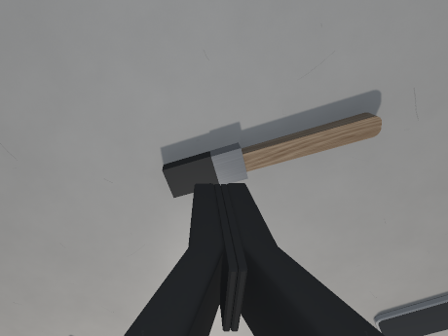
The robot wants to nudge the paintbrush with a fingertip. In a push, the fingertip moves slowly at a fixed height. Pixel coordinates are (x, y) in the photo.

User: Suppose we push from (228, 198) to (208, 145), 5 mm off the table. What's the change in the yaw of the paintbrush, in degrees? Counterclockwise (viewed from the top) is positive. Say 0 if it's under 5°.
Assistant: -29
